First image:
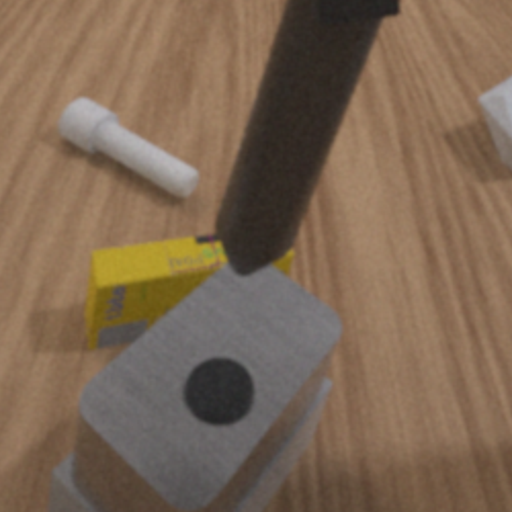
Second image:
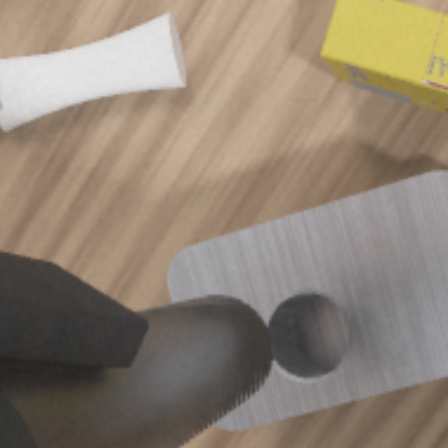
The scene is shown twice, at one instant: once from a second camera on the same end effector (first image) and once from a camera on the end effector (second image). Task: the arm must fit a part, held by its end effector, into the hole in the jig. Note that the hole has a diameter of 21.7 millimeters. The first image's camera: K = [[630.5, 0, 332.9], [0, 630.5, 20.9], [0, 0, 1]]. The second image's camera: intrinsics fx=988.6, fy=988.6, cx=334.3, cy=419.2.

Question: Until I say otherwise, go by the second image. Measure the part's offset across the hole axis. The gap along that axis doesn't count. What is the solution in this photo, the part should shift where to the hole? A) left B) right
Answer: B
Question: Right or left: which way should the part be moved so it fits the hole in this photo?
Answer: right
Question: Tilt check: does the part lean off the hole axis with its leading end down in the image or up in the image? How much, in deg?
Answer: 3° up
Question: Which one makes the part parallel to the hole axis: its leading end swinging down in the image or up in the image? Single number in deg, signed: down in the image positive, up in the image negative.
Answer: 3
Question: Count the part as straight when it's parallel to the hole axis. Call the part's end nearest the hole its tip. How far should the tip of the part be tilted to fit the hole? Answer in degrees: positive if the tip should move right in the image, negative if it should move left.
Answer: +2°
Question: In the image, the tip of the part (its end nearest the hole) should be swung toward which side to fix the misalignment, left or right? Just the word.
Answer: right
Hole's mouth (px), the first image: [220, 387]
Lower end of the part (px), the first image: [243, 263]
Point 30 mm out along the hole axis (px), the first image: [238, 320]
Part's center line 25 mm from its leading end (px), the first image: [267, 195]
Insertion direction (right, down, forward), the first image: [-0.24, 0.88, 0.41]
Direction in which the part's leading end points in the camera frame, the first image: [-0.31, 0.85, 0.42]
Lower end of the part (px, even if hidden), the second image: [234, 343]
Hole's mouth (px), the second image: [306, 336]
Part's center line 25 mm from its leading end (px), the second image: [200, 359]
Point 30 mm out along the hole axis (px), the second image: [277, 341]
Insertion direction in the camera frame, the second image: [0.19, -0.13, 0.97]
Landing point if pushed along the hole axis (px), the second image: [295, 333]
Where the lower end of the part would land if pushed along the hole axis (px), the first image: [211, 390]
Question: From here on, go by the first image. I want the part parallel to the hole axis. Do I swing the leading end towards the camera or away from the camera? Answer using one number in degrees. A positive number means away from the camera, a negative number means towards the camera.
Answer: 0
